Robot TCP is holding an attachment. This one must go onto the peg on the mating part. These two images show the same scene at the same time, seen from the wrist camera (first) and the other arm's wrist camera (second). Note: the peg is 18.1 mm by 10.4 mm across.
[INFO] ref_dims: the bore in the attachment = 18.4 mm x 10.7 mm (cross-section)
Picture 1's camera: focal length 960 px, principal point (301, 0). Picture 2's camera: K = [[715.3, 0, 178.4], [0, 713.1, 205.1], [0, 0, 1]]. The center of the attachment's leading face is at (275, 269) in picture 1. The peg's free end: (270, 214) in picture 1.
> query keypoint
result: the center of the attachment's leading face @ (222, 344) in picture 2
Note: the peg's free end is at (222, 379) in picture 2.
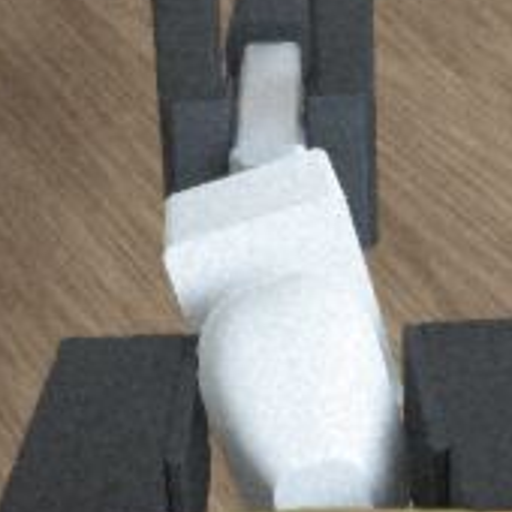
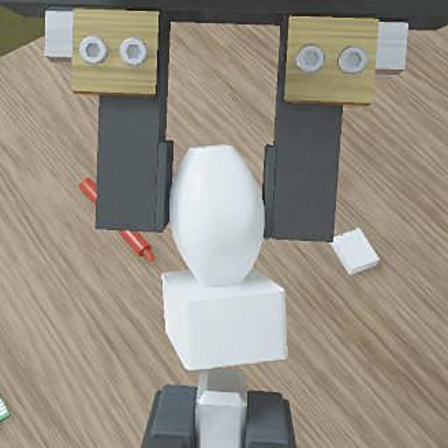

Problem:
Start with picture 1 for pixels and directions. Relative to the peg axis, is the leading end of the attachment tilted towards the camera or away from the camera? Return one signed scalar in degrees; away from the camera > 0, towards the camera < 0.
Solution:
1
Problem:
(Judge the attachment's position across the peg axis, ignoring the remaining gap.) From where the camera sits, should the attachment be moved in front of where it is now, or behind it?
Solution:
in front
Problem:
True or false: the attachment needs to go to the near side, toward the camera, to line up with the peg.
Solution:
True
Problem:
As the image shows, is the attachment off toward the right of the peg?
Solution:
Yes
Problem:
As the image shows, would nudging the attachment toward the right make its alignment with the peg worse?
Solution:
Yes
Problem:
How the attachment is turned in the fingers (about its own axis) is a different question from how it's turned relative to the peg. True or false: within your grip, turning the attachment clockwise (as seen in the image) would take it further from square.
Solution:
False
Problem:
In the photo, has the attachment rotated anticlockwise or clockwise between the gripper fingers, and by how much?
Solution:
It has rotated 14° anticlockwise between the fingers.
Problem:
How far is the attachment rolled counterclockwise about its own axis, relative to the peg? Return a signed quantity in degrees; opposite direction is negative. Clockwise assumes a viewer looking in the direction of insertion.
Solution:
14
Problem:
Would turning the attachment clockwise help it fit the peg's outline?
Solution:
Yes.
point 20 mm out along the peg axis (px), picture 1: (268, 292)
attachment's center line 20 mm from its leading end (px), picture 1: (294, 360)
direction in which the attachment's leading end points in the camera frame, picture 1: [-0.13, -0.22, 0.97]
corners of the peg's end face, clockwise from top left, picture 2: (208, 366), (239, 368), (239, 393), (205, 391)
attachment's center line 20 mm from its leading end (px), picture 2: (217, 254)
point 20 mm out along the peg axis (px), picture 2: (227, 287)
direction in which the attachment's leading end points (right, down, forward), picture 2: [0.06, 0.99, 0.12]
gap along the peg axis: 6.3 mm
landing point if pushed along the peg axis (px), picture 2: (220, 371)
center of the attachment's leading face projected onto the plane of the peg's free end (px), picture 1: (276, 246)
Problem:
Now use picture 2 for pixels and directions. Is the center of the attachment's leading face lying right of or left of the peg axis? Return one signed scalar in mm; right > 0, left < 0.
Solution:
-0.5
